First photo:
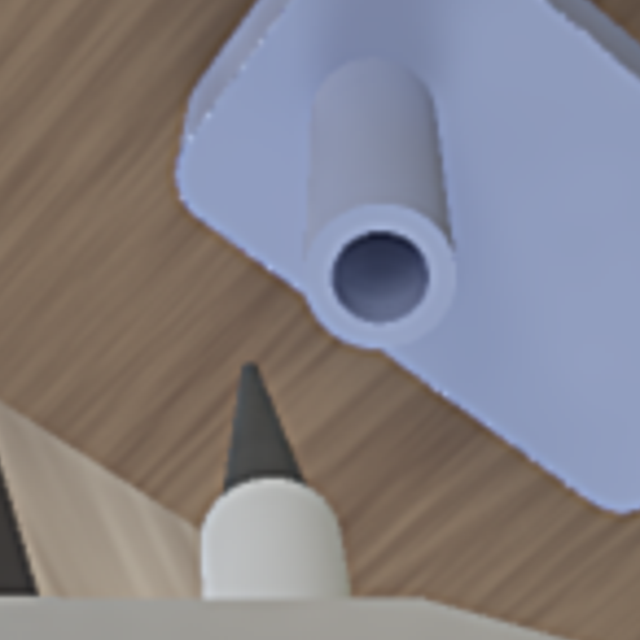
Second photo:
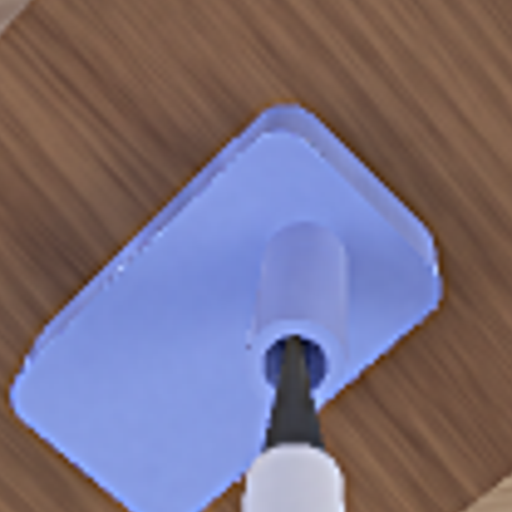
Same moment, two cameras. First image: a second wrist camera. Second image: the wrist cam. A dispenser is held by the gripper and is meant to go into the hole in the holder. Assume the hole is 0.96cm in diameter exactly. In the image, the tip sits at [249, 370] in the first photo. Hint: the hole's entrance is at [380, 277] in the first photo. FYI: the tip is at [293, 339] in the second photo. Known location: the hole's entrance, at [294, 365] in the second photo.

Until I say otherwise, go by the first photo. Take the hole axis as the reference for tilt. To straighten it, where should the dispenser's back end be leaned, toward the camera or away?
It should be leaned away from the camera.
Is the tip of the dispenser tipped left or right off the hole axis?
Left
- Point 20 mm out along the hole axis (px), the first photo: [384, 365]
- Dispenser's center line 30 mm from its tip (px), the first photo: [268, 520]
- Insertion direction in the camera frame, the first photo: [-0.01, -0.59, 0.81]
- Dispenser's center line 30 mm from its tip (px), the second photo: [293, 466]
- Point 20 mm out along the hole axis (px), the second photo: [289, 426]
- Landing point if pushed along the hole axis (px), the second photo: [298, 289]
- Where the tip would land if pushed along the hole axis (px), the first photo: [257, 287]
